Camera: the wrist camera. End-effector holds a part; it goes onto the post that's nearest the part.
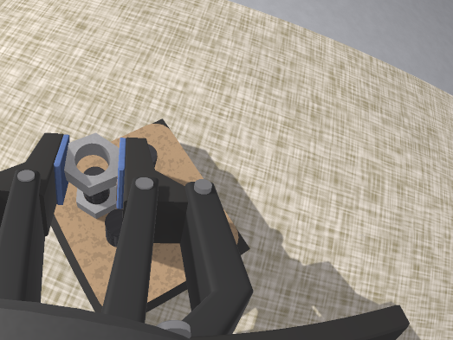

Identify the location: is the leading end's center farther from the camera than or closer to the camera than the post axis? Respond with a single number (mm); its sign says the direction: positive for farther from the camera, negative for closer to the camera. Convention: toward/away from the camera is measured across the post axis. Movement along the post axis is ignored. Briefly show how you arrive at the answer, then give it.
Leading end at [92, 170], post at [95, 178]
Gap along the axis ≈ 16.0 mm
Pushed straight on, it lands at [94, 187]
Its miss has a component of 8.8 px closer to the camera
Scale that way ≈ 2.54 px/mm
Offset = 8.8 / 2.54 = 3.5 mm
Answer: -3.5
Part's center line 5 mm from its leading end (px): [92, 163]
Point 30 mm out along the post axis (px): [90, 140]
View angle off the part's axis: 23°
